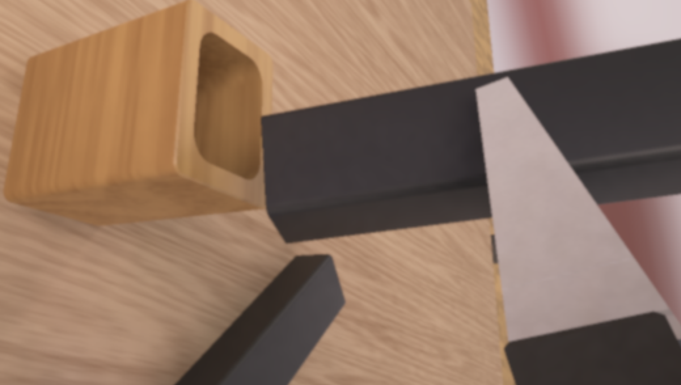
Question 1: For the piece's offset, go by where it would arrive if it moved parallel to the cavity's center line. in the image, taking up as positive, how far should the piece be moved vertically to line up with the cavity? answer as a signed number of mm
+16 mm
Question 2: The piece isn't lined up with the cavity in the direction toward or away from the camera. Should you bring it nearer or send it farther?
Farther
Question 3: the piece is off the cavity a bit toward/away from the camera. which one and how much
toward, 6 mm
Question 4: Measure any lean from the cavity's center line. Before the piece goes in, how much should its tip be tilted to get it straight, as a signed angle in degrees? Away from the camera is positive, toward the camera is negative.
+20°
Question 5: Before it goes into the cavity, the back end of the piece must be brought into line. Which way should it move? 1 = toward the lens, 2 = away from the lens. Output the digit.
1
